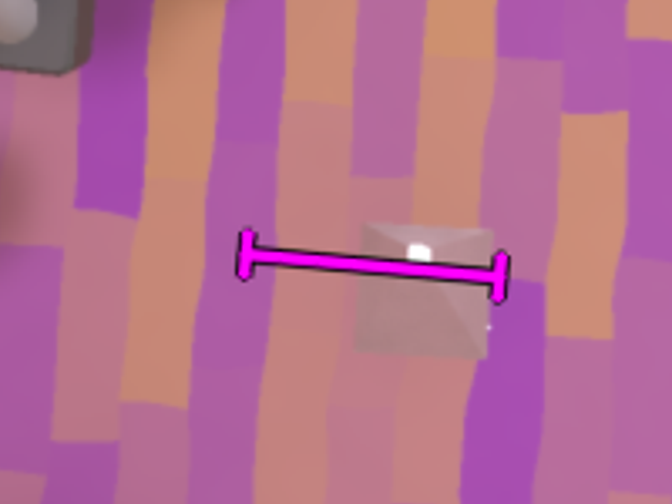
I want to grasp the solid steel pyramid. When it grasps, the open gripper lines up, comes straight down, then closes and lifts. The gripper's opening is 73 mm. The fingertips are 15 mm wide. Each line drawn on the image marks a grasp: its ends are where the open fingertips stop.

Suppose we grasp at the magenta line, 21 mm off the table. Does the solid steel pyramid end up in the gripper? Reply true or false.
true
